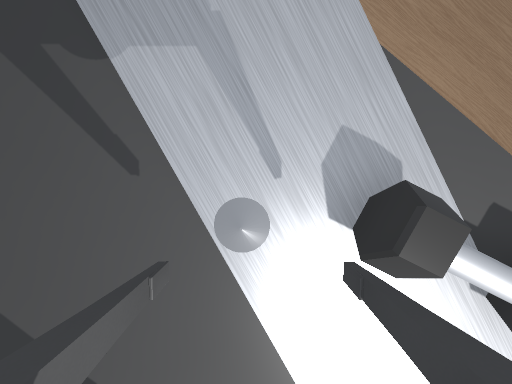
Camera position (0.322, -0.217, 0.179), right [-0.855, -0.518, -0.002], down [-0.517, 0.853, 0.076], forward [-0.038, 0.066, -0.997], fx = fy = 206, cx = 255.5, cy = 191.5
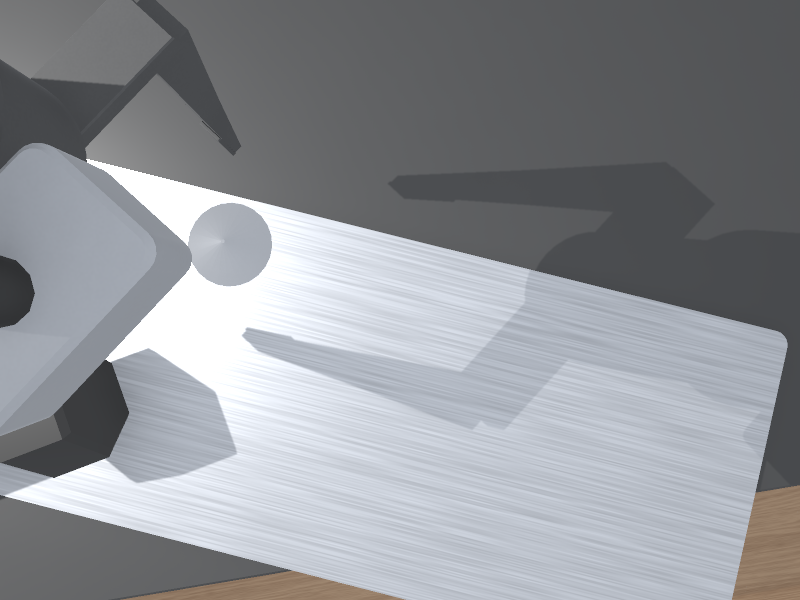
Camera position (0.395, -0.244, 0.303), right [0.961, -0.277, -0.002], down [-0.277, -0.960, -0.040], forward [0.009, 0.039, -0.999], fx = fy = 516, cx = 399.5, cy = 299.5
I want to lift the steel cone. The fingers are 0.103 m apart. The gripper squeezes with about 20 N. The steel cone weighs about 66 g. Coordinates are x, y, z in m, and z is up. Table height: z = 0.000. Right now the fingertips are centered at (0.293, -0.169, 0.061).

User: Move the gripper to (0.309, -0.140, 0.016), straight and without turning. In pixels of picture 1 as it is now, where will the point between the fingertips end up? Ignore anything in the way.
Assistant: (221, 264)

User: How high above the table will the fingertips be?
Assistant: 0.016 m

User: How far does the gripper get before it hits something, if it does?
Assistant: All the way

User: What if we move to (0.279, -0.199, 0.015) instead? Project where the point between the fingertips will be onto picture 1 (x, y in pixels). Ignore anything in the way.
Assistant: (289, 222)

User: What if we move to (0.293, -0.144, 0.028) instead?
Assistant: (239, 277)
